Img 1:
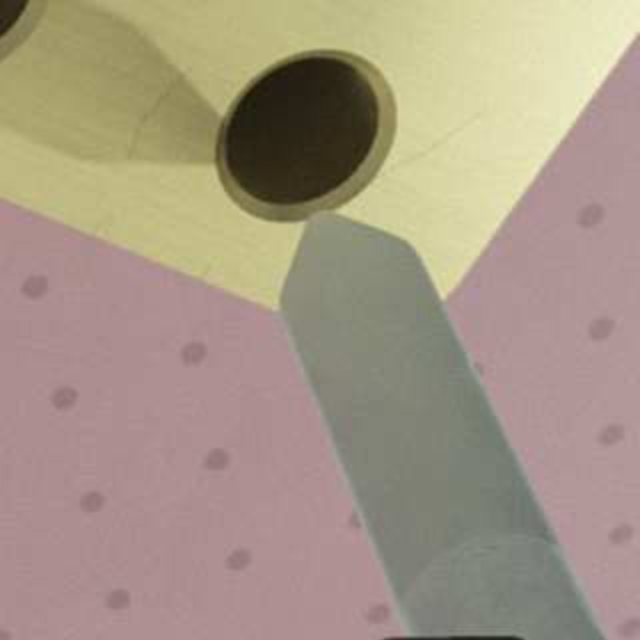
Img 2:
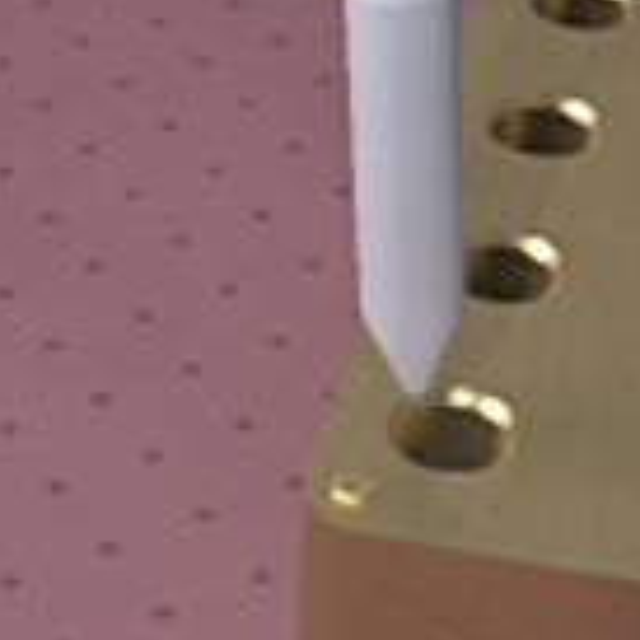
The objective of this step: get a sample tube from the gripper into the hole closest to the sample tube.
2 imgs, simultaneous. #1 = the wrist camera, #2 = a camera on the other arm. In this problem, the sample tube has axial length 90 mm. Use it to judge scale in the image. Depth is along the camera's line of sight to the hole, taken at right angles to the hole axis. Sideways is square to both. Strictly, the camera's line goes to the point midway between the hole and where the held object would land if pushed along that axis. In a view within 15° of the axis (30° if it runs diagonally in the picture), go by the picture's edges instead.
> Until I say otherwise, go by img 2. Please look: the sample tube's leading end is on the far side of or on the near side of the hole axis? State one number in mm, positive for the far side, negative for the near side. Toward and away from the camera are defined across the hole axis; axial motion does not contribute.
-1.3

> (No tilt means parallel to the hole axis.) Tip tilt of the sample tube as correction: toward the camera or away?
As correction, the tip should be tilted 3° away from the camera.

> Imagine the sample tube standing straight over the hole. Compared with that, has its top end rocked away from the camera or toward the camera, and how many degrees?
Away from the camera, 3 degrees.

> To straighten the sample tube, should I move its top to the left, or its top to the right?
Top to the right

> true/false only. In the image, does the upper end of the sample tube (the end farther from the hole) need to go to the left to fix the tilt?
false
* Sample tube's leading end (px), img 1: [322, 225]
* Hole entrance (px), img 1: [306, 138]
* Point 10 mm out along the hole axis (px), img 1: [349, 194]
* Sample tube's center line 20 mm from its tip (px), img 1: [387, 373]
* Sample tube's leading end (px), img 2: [416, 386]
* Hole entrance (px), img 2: [451, 430]
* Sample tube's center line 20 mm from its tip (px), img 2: [410, 217]
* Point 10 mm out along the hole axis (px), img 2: [459, 352]
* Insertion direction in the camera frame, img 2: [-0.04, 0.73, 0.68]
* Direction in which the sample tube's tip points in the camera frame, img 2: [0.05, 0.77, 0.63]
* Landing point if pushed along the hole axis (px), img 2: [412, 434]
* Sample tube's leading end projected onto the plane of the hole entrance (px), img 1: [296, 190]
